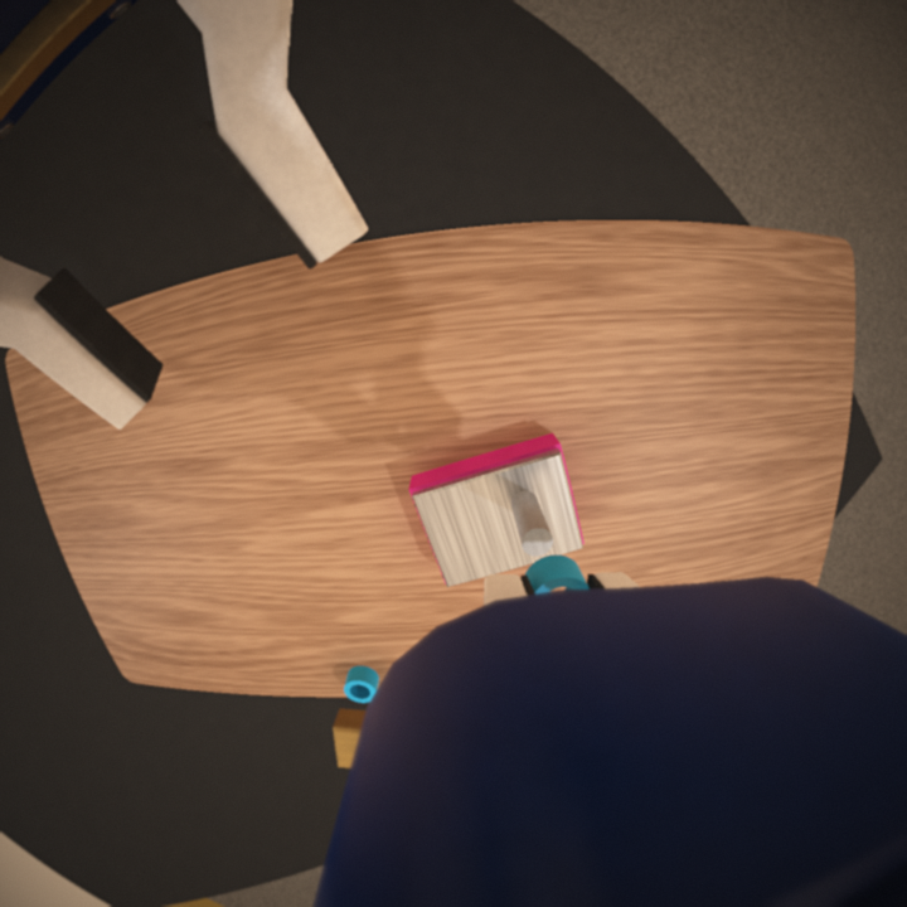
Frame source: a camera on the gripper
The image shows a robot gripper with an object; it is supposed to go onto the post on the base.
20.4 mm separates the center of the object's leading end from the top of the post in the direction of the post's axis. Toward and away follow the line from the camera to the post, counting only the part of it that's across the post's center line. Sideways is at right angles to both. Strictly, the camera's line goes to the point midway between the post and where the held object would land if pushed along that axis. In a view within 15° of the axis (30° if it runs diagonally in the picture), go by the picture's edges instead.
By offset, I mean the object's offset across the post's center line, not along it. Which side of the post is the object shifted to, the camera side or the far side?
The far side, 1.7 mm.

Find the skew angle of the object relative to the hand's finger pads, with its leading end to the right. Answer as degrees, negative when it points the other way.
-1

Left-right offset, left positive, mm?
-0.6 mm

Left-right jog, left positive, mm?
0.6 mm

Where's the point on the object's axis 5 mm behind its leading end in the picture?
(555, 589)

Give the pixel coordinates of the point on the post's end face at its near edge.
(533, 529)

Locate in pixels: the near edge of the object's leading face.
(544, 556)

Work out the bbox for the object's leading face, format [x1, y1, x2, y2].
[522, 554, 580, 603]

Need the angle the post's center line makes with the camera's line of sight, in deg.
30°

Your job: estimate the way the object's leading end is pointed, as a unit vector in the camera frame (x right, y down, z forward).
[-0.02, -0.33, 0.94]

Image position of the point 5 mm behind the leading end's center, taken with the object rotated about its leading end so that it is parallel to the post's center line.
(555, 589)

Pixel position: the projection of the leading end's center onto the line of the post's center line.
(548, 576)

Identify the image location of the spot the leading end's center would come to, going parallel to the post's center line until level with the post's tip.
(540, 545)
